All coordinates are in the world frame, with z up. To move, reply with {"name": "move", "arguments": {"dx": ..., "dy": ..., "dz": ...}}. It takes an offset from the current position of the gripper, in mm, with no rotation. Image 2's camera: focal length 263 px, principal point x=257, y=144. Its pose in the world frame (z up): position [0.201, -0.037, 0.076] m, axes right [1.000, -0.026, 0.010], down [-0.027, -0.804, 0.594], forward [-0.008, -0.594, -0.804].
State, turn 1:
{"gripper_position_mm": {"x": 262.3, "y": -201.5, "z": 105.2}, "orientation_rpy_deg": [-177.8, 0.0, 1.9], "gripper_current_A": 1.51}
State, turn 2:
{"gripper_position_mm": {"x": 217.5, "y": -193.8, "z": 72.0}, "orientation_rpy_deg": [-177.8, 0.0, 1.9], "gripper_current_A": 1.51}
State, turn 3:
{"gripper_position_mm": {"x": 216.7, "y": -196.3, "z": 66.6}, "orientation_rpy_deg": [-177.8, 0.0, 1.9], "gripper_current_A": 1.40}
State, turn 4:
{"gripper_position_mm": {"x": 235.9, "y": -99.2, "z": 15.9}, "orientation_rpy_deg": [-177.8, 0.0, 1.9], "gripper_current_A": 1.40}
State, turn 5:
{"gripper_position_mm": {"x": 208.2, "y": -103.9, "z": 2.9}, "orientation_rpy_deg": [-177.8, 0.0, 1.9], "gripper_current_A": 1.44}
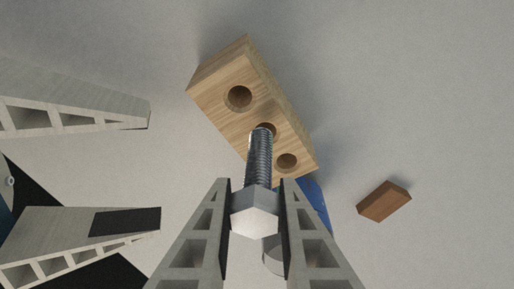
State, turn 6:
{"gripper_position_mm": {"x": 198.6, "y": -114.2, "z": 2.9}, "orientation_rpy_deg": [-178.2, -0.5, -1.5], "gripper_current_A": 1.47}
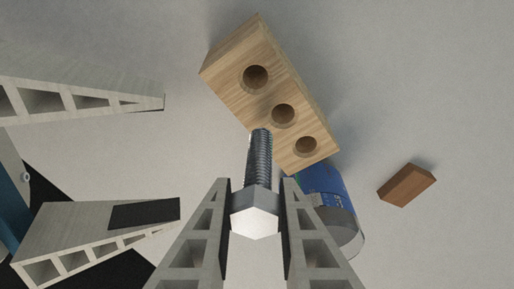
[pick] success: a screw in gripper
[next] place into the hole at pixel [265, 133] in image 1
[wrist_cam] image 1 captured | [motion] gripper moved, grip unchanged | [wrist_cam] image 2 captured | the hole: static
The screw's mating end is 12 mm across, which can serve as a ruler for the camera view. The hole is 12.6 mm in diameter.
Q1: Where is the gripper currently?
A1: {"x": 198.6, "y": -114.2, "z": 2.9}
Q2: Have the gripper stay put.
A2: {"name": "move", "arguments": {"dx": 0.0, "dy": 0.0, "dz": 0.0}}
